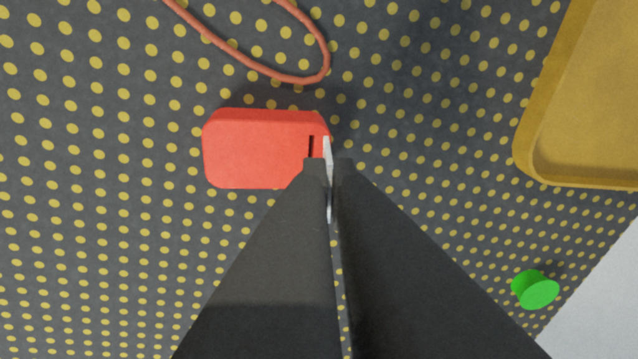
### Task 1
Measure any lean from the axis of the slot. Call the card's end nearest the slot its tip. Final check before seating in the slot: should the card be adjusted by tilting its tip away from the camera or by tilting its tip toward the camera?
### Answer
It should be adjusted by tilting its tip 3° toward the camera.
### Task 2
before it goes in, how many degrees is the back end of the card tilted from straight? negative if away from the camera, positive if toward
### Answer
+3°
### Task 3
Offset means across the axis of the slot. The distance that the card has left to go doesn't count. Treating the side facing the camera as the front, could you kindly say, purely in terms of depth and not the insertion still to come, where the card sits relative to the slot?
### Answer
In front of it
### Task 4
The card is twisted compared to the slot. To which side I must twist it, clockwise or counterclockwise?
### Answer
Clockwise
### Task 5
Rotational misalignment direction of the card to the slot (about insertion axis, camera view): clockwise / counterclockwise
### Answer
counterclockwise
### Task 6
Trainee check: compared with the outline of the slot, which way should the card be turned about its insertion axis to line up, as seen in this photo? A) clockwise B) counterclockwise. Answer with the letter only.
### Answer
A
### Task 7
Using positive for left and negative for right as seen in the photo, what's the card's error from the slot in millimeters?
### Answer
-6 mm
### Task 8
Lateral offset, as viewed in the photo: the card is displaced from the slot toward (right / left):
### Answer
Right
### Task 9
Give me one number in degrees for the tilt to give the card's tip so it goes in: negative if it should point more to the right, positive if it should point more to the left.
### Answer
+5°
